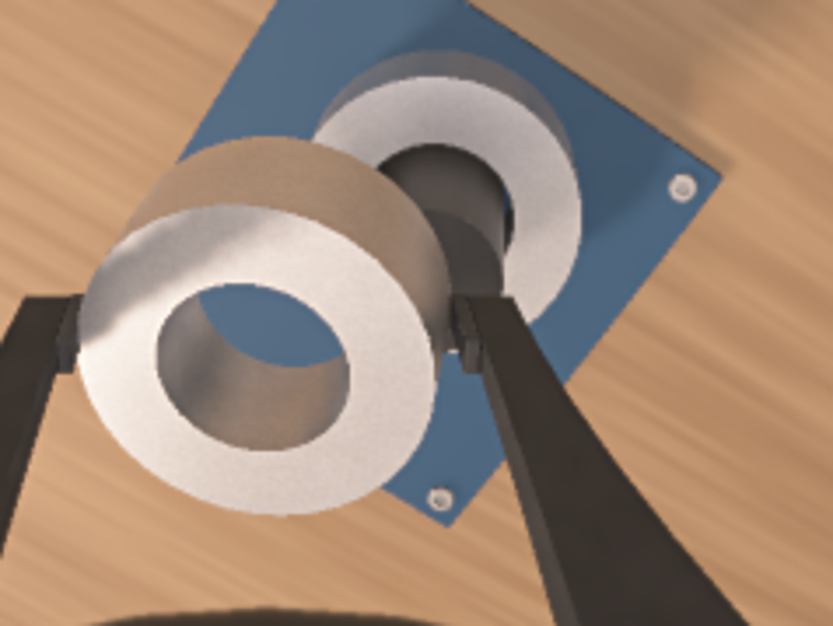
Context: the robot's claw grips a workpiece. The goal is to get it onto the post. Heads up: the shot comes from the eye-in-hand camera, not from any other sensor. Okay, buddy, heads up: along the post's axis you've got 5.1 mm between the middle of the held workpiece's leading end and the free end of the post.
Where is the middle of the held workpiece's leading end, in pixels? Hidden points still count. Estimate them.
(284, 290)
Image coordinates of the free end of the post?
(425, 283)
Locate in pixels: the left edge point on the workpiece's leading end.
(125, 244)
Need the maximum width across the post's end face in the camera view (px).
155 px
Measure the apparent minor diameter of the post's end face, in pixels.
144 px
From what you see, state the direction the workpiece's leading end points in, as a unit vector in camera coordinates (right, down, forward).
[0.21, -0.50, 0.84]
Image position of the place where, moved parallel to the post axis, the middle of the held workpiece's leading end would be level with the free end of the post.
(289, 277)
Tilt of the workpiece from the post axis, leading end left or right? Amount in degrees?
right, 1.3°
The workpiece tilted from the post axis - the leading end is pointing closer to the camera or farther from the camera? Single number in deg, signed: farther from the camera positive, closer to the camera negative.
-8.5
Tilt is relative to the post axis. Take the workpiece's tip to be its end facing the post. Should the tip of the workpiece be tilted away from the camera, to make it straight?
Yes
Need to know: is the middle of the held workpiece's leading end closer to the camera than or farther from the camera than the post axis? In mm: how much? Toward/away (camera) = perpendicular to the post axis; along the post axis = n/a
farther, 4.7 mm
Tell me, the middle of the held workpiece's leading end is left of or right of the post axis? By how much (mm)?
left, 19.7 mm
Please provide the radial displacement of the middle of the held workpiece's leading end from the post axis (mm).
20.2 mm
